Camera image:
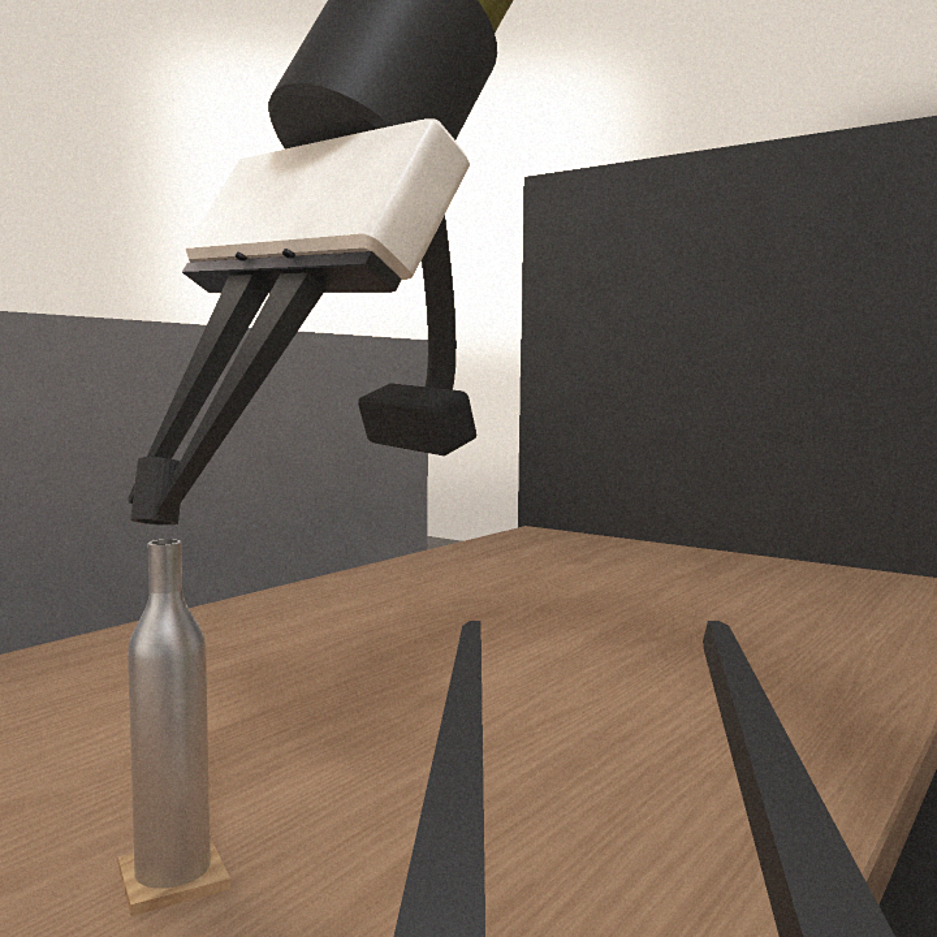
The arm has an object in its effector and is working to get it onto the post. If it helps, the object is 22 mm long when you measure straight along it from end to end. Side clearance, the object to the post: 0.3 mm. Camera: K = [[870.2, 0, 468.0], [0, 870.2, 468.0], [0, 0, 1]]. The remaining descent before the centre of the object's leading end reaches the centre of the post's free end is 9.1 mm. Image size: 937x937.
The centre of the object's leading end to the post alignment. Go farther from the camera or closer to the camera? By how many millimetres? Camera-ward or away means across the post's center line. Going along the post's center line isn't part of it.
Can't tell exactly from this view: somewhere between 0.0 mm and 12.0 mm farther. A closer look or another angle would help.

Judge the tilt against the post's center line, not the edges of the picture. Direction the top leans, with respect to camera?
Away from the camera.

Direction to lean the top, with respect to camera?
Toward the camera.

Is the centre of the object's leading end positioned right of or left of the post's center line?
left

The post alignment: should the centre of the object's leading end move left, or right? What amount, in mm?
right, 3.3 mm
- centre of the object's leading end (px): (154, 521)
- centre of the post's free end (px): (164, 541)
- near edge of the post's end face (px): (164, 544)
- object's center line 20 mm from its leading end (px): (160, 467)
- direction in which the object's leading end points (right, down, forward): [-0.04, 0.98, -0.21]
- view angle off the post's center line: 80 deg
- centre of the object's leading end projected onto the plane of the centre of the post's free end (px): (155, 546)
